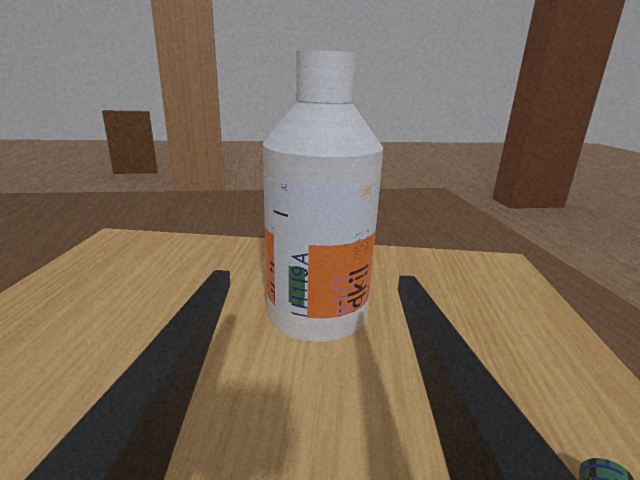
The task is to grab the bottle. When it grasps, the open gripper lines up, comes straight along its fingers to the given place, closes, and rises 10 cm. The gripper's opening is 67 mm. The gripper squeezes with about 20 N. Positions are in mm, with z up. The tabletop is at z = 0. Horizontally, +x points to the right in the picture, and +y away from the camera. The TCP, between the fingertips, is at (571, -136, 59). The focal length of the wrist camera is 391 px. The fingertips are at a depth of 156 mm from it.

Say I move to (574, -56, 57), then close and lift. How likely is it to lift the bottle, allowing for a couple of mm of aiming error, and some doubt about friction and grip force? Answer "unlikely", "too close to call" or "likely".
likely

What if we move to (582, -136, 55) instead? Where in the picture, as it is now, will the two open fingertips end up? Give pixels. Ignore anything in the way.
(257, 287) and (424, 292)

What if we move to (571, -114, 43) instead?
(242, 283) and (385, 287)
